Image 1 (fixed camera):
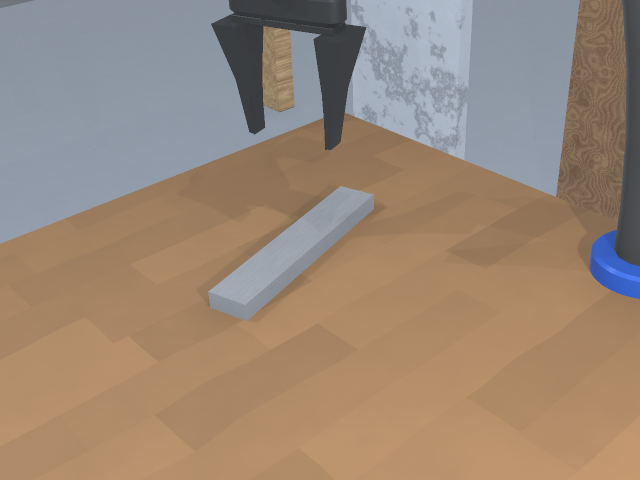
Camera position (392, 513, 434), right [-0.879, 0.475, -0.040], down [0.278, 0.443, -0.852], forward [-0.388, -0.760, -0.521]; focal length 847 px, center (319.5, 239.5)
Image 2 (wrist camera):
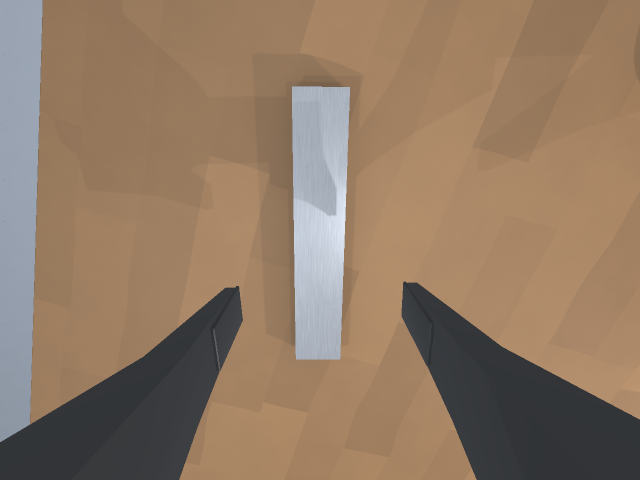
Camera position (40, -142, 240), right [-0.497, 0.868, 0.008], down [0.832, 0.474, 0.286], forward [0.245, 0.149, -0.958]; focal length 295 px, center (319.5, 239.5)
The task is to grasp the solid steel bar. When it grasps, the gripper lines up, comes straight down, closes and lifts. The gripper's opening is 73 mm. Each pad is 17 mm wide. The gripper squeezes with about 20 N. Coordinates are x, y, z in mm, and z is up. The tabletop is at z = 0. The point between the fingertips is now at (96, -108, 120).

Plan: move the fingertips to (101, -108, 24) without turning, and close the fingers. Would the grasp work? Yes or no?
No

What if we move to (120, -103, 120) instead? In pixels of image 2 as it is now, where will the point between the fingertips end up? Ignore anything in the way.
(305, 346)

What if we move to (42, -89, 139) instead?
(442, 234)

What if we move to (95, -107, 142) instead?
(325, 330)

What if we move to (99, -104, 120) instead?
(325, 311)
